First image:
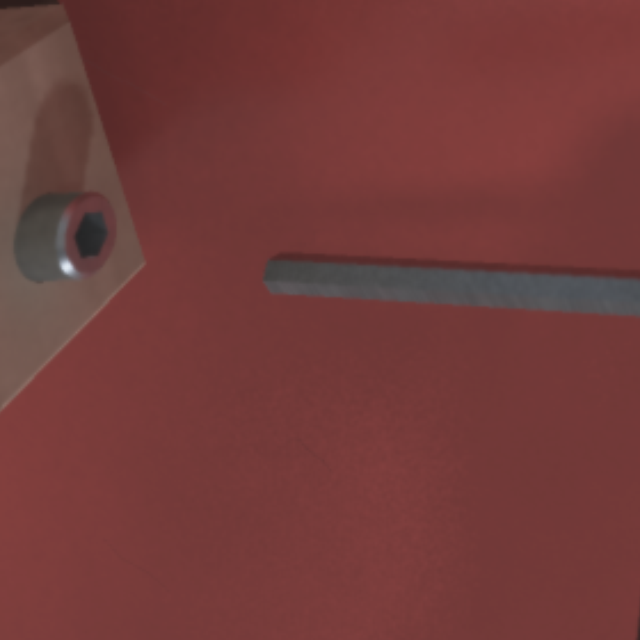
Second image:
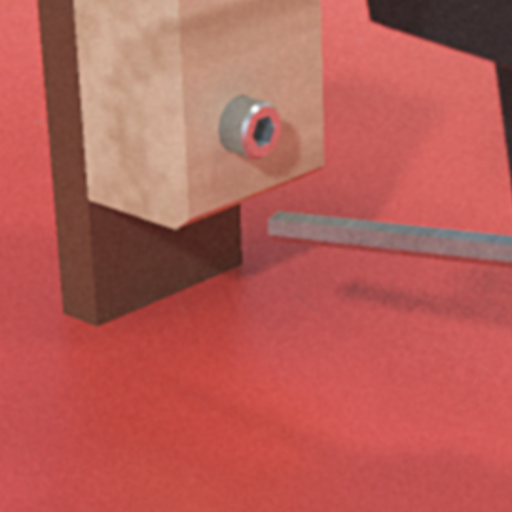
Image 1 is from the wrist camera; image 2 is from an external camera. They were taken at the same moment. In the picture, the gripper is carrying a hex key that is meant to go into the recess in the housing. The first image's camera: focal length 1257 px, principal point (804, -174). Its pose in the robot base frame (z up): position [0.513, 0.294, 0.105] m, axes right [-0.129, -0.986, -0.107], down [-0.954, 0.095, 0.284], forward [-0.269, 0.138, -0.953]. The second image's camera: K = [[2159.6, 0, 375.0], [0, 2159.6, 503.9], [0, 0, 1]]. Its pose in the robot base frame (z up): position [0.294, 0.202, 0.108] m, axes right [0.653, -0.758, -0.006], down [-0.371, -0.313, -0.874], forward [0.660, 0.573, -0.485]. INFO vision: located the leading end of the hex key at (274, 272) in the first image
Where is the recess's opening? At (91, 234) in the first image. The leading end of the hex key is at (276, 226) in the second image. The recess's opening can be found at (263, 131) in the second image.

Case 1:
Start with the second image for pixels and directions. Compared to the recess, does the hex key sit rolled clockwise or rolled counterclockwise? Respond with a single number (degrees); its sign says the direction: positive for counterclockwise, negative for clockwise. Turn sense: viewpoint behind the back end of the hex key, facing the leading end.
17
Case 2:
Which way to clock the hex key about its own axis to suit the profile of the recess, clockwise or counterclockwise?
clockwise
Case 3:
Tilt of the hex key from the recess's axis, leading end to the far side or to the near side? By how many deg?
4 deg to the far side
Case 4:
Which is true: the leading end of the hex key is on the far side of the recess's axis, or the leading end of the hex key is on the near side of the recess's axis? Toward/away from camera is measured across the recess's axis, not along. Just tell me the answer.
near side
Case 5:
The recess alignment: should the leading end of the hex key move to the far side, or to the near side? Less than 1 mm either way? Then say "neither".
far side
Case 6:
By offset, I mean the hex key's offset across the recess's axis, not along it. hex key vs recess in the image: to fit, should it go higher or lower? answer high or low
high
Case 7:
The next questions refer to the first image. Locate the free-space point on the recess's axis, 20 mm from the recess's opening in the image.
(330, 221)
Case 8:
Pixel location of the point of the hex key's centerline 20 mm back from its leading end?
(483, 284)
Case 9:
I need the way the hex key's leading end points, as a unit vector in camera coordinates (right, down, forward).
[-0.95, 0.06, 0.30]
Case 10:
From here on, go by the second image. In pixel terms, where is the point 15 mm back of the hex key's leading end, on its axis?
(379, 237)
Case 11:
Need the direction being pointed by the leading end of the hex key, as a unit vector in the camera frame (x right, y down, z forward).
[-0.75, -0.16, 0.64]
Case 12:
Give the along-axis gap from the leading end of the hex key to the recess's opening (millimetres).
9.7
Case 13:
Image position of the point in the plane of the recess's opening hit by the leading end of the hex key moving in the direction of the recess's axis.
(213, 205)
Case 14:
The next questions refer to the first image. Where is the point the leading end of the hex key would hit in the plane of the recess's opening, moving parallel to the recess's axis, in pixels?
(168, 277)
